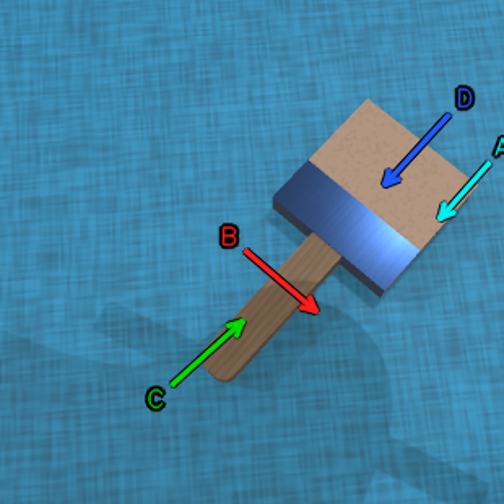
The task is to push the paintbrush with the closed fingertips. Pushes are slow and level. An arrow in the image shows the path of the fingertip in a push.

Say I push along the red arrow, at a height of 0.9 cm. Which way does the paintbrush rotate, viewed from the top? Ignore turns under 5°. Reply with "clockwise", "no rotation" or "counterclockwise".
counterclockwise
